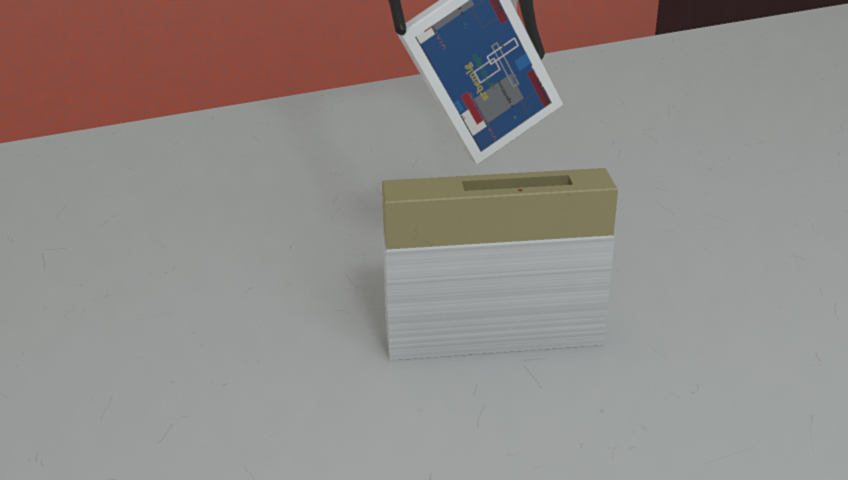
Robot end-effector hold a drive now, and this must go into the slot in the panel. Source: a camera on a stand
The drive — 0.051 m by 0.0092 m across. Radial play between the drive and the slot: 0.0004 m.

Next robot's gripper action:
Tilt the drive's back end 27 degrees right and 5 degrees farther from the camera, pivoting on its leading end. Turn it 15 degrees clockwise, as seen from its back end. Move the drive 1.0 mm right and 21.5 mm closer to the camera. Then push it straight in.

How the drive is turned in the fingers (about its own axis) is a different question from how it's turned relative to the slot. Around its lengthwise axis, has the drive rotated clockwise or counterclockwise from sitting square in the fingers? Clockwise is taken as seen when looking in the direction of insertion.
clockwise
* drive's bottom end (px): [517, 133]
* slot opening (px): [517, 182]
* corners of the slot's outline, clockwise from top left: [461, 181], [568, 175], [573, 184], [464, 190]
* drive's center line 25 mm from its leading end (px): [494, 91]
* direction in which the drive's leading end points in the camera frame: [0.48, 0.74, 0.47]
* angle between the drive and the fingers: 61 degrees
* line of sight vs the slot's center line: 63 degrees
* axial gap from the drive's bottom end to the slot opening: 15.9 mm
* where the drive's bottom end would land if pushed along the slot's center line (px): [515, 162]
